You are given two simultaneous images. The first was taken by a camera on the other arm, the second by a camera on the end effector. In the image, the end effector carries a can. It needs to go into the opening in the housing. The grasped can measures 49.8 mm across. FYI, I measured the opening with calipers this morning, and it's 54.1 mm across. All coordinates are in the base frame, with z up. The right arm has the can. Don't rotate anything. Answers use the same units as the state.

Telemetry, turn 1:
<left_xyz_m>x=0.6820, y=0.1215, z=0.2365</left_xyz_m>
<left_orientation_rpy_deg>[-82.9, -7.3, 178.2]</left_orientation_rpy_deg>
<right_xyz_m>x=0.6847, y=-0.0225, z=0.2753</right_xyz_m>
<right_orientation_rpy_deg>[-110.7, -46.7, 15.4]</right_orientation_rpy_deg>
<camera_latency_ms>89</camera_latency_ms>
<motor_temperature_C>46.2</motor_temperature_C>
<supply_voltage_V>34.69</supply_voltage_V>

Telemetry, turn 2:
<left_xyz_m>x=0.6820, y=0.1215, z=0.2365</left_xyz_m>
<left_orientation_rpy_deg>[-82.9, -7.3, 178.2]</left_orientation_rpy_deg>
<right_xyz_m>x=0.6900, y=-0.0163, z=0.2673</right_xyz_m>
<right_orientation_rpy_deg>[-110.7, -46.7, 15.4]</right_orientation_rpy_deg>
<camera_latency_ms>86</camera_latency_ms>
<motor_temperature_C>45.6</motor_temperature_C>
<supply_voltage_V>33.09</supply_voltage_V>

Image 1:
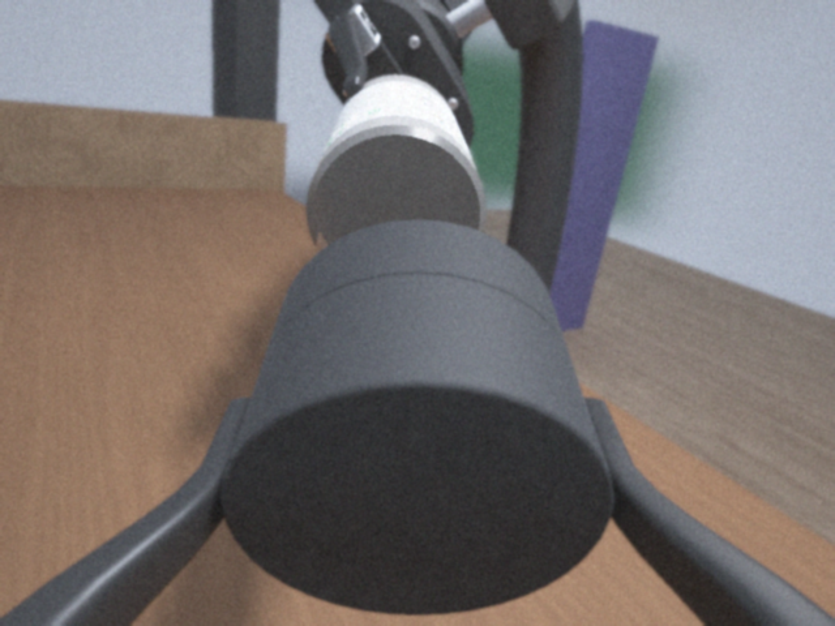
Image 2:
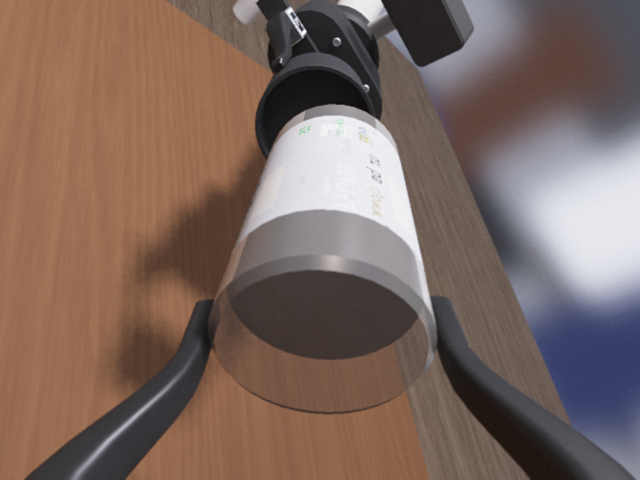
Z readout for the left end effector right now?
0.2365

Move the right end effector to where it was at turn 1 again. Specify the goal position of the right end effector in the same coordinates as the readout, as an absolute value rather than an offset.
x=0.6847, y=-0.0225, z=0.2753

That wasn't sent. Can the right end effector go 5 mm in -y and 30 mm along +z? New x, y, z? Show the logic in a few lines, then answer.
Now at x=0.6900, y=-0.0163, z=0.2673
Move by x=0.0000, y=-0.0050, z=0.0300
x: 0.6900 + 0.0000 = 0.6900
y: -0.0163 - 0.0050 = -0.0213
z: 0.2673 + 0.0300 = 0.2973
Answer: x=0.6900, y=-0.0213, z=0.2973
